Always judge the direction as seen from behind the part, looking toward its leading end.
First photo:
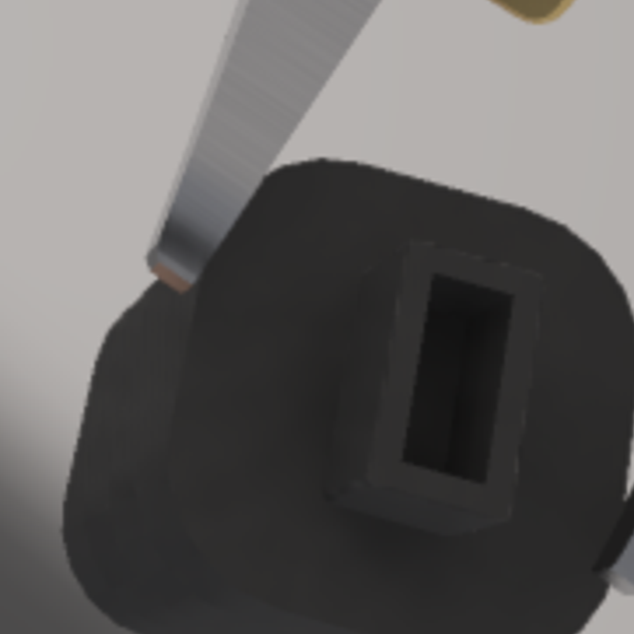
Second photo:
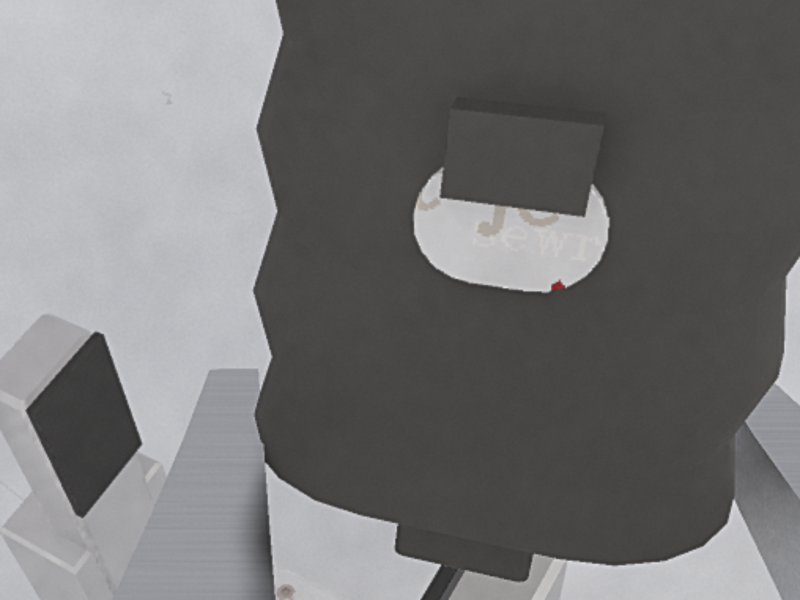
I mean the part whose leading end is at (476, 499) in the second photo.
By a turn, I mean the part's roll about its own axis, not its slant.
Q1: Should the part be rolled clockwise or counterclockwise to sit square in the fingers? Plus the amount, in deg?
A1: 20 degrees counterclockwise
